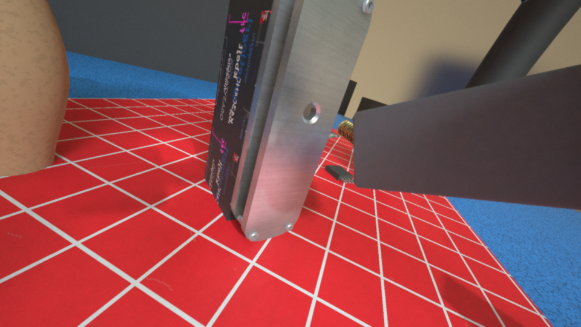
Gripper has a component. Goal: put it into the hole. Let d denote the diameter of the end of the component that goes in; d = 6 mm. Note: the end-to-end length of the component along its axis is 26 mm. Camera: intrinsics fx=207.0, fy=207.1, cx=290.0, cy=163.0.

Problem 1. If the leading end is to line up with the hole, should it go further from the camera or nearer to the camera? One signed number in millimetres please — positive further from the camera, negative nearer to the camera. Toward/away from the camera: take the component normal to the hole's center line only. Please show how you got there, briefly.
Leading end at (342, 126), hole at (311, 113)
Gap along the axis ≈ 16.3 mm
Pushed straight in, it lands at (315, 113)
Its miss has a component of 3.8 px further from the camera
Scale that way ≈ 1.65 px/mm
Offset = 3.8 / 1.65 = 2.3 mm
So: -2.3

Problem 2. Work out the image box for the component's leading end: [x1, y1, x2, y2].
[336, 119, 348, 133]

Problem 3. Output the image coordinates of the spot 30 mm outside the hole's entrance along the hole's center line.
(368, 140)

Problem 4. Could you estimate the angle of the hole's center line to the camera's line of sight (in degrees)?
44

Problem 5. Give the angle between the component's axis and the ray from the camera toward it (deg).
58
